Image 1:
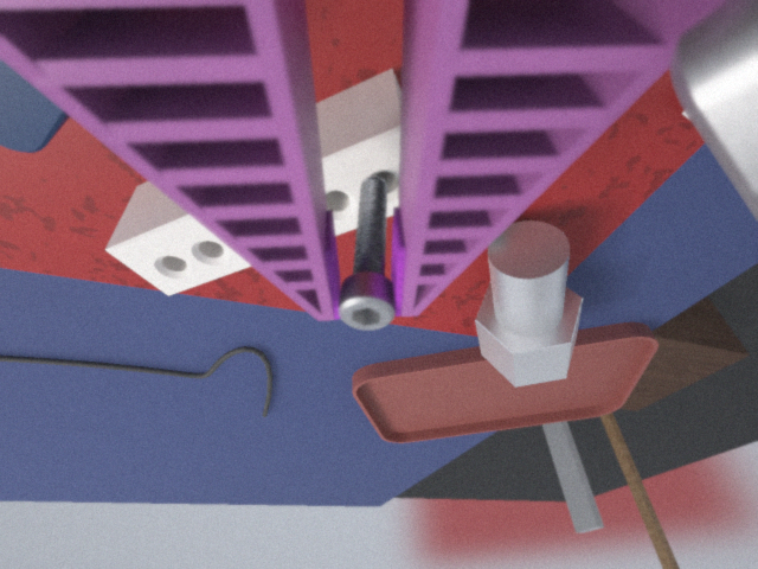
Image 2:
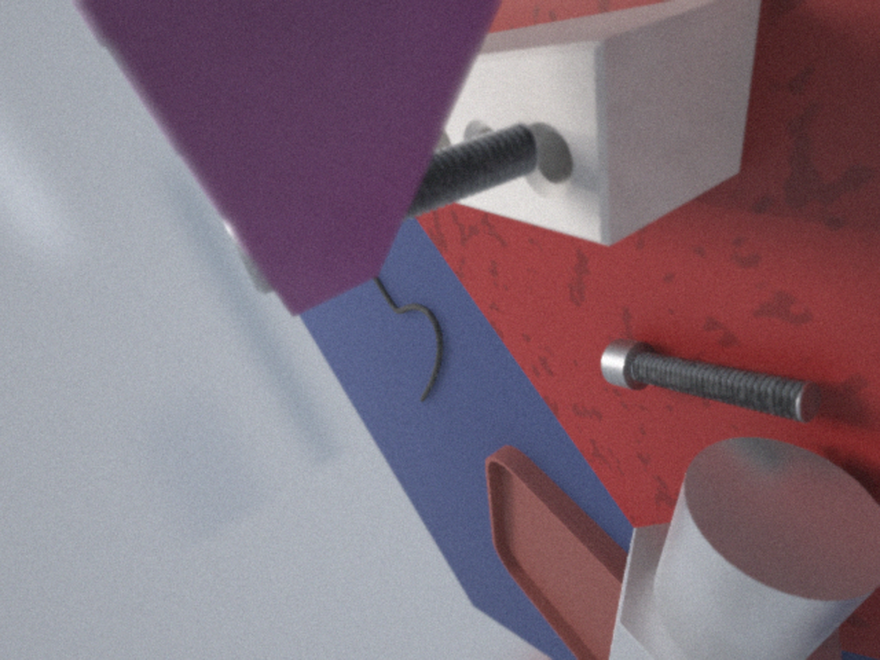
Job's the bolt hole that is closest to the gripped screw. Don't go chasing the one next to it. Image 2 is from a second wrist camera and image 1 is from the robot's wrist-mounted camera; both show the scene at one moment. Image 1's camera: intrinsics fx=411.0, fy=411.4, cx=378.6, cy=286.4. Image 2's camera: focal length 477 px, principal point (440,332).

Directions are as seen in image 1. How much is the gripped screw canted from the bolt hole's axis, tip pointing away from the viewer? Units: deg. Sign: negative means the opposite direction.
-0.6
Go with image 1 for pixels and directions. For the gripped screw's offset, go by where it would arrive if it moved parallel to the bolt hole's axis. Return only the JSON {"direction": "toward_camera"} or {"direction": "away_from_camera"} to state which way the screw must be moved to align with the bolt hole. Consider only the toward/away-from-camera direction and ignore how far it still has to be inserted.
{"direction": "away_from_camera"}
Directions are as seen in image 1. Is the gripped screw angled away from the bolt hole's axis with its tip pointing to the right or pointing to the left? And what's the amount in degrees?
5.3 deg right
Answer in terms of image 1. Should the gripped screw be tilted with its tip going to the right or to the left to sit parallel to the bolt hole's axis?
left
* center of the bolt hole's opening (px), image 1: (384,187)
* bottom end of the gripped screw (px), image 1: (374,186)
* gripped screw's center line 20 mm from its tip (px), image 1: (371,235)
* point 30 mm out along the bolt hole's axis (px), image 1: (393,262)
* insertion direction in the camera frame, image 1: [-0.06, -0.77, 0.63]
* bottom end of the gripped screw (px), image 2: (525,147)
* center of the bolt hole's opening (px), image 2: (544,162)
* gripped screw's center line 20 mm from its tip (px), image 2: (412,188)
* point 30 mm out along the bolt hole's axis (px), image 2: (378,237)
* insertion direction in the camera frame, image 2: [0.81, -0.46, 0.36]
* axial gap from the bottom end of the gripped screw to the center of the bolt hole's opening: 1.4 mm
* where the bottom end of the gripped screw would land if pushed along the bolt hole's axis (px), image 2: (532,145)
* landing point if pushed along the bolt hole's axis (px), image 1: (373,183)
